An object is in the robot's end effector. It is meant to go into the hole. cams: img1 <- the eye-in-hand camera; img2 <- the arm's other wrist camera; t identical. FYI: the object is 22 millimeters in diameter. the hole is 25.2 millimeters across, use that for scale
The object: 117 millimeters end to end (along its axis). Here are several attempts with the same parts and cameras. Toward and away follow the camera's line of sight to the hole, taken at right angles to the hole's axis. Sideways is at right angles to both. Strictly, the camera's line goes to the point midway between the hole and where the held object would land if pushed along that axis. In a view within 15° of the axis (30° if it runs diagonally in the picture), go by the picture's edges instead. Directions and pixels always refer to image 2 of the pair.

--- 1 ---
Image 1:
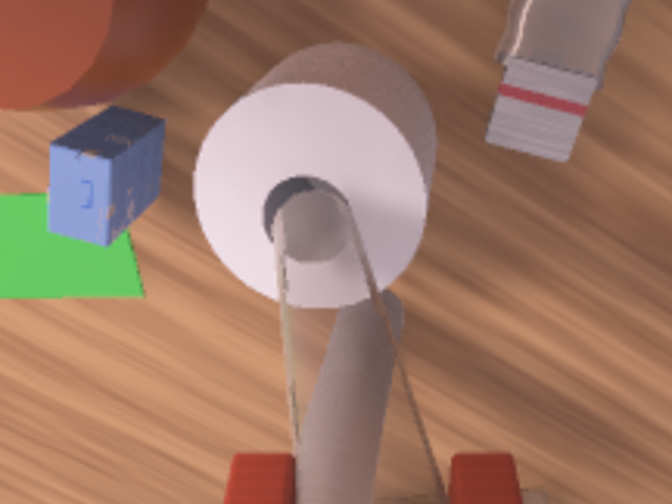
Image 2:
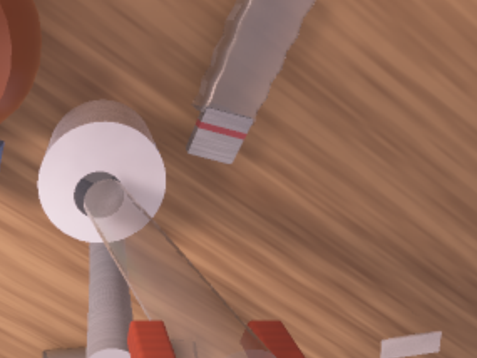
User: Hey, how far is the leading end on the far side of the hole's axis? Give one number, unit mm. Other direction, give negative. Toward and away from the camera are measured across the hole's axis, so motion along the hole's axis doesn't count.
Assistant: -0.1
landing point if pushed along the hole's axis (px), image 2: (104, 195)

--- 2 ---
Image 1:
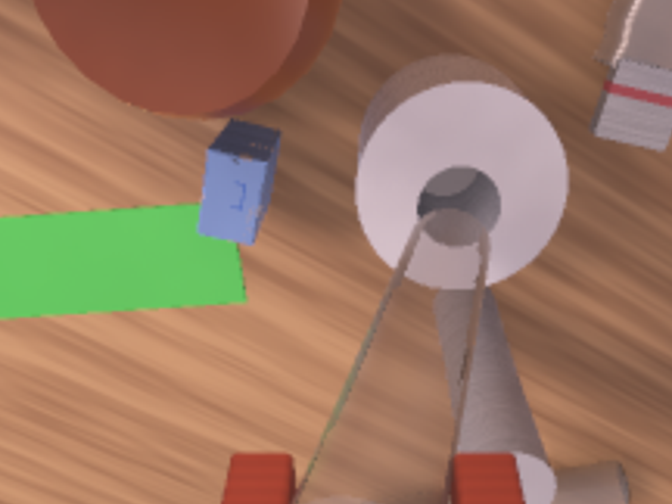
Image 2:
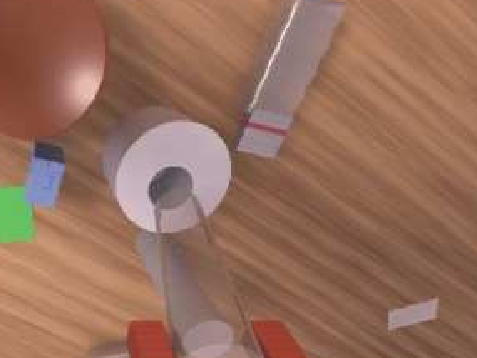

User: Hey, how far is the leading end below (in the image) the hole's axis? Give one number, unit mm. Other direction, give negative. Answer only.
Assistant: 1.0
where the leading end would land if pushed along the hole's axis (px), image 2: (160, 190)

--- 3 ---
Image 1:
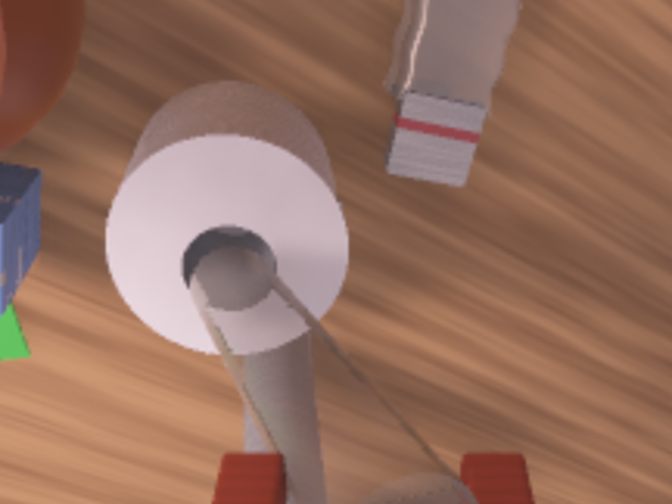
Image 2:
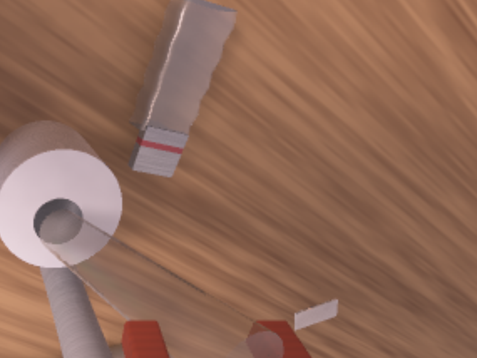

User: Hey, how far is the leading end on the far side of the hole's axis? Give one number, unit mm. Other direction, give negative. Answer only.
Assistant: 3.1
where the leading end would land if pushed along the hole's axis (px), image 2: (58, 227)

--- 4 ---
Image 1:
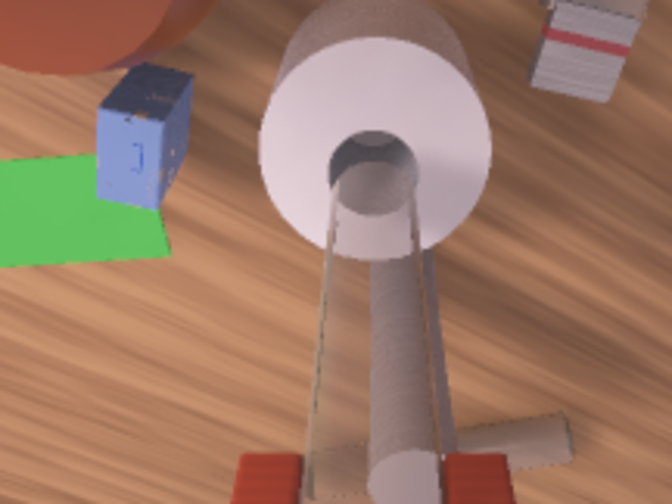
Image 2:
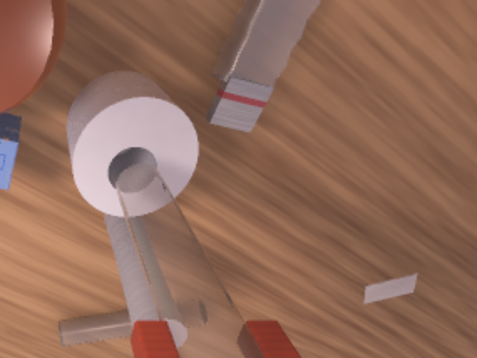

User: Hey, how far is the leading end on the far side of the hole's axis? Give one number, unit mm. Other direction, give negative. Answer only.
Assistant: 0.0
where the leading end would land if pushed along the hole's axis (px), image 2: (132, 170)

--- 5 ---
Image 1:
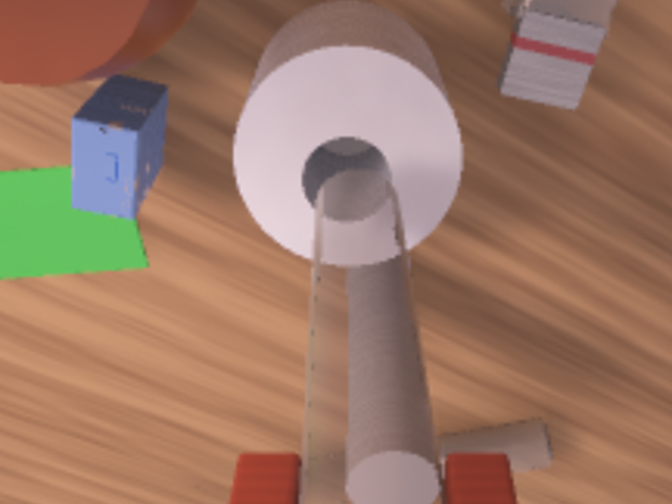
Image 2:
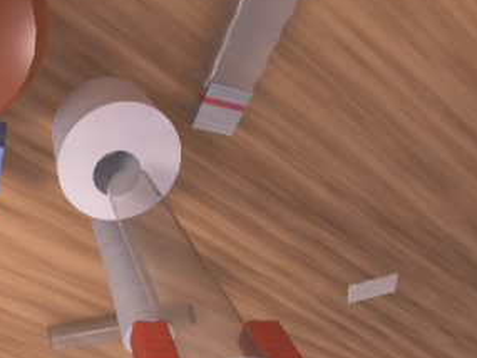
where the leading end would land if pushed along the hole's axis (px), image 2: (122, 174)

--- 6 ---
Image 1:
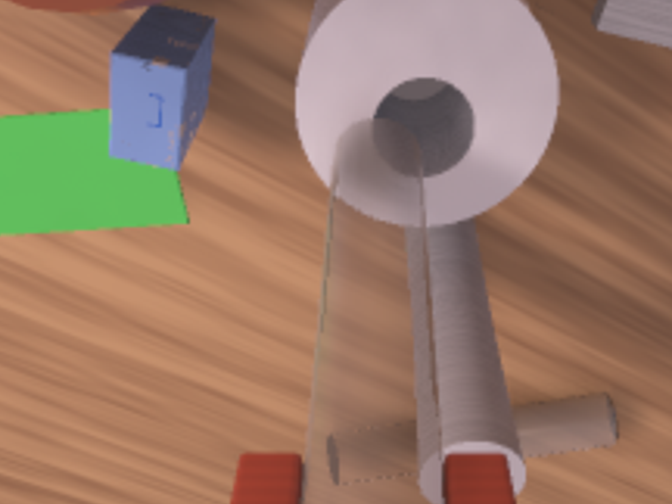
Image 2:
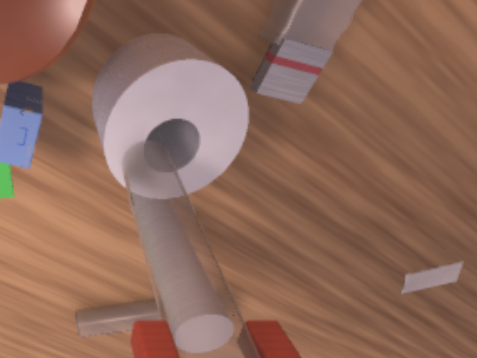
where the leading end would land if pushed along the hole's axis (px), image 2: (144, 160)
